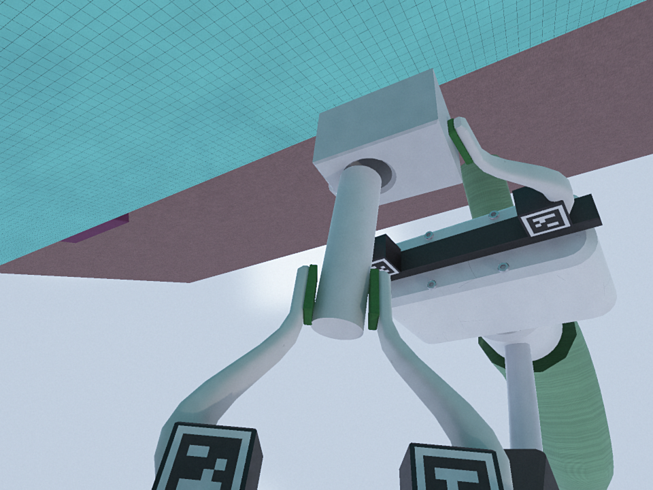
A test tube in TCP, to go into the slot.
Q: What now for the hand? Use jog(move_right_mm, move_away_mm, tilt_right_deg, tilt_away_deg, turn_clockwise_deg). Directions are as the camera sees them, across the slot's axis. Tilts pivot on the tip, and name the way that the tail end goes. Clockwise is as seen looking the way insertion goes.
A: jog(2.9, 0.2, 5, 1, 0)
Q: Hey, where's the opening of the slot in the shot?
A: (368, 178)
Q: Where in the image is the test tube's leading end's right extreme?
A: (379, 180)
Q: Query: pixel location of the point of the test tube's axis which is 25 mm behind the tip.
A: (351, 234)
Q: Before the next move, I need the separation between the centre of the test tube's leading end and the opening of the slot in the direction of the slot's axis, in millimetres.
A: 0.7
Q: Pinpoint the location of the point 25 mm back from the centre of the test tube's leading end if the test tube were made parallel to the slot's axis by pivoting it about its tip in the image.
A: (358, 235)
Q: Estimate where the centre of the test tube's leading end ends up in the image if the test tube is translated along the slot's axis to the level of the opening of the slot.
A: (360, 177)
